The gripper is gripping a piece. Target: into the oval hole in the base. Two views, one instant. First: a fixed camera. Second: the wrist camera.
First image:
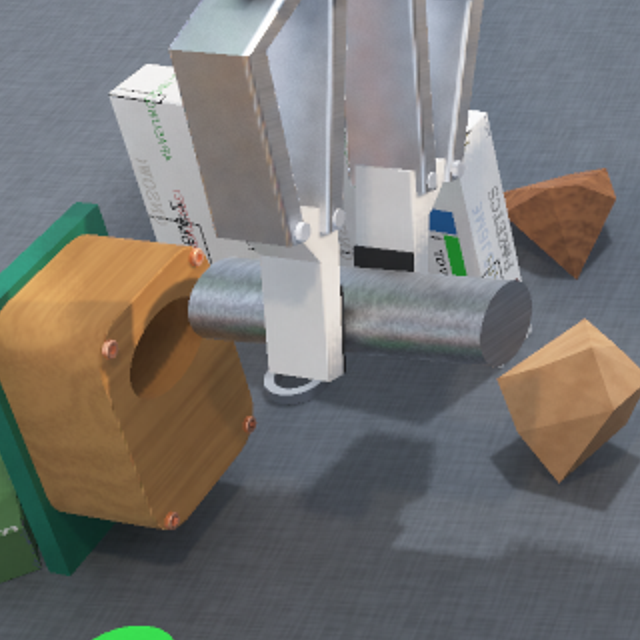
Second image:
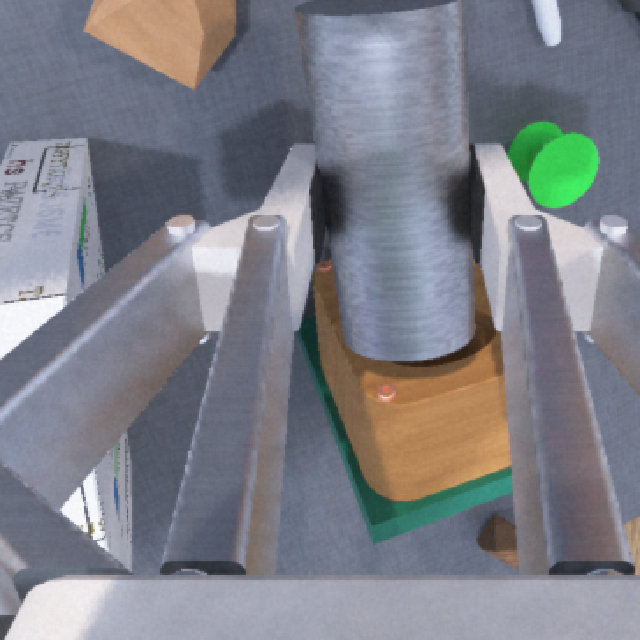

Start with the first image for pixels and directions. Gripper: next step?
Tilt the piece's rear end 2° nearer to the camera, pivoting on its tip. Turn it 21° anticlockwise, as seen from its rear end. Move the piece 1.51 cm toward the bottom of the picture and 0.30 cm nearer to the camera. Then guide it straight in.

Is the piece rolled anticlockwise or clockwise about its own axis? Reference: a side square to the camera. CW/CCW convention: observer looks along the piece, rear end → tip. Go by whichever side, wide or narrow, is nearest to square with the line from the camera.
Anticlockwise
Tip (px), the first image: (222, 297)
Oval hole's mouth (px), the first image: (168, 347)
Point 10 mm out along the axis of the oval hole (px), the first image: (199, 351)
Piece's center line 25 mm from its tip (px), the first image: (304, 305)
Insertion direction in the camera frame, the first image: [-0.93, -0.09, 0.35]
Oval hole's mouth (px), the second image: (437, 335)
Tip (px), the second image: (409, 331)
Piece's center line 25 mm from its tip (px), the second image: (401, 249)
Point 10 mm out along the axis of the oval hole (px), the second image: (437, 306)
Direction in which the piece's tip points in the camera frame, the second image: [0.08, 0.89, 0.45]
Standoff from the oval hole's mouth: 1.25 cm
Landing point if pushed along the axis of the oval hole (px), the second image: (409, 369)
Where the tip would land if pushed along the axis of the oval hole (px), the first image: (183, 292)
